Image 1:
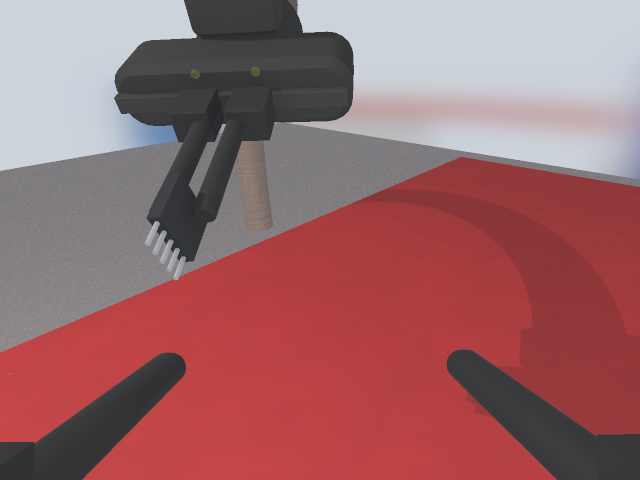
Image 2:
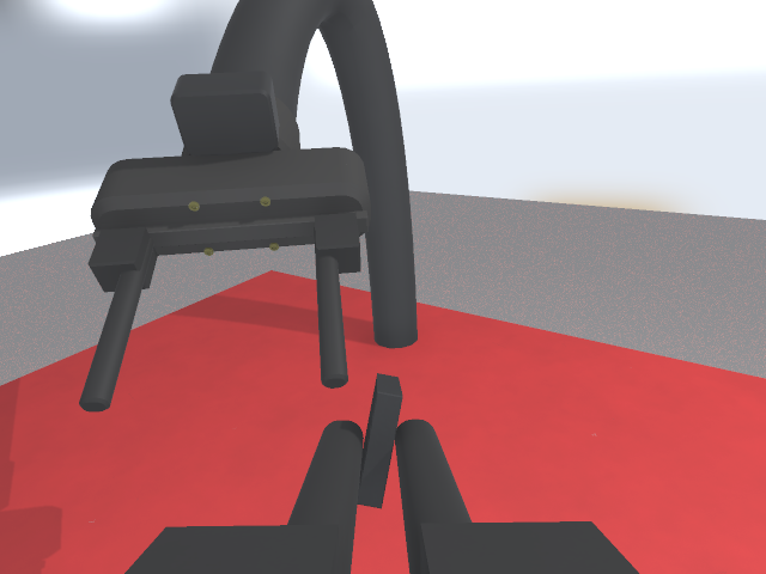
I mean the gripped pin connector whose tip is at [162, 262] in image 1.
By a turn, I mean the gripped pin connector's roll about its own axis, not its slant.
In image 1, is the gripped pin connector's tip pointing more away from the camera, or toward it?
Toward
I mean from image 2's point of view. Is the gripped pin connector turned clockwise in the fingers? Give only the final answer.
Yes
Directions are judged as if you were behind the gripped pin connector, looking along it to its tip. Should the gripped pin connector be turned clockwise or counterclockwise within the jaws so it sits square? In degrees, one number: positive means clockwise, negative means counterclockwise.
-11
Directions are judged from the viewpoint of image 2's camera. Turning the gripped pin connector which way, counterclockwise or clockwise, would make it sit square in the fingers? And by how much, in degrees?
Counterclockwise, 11°
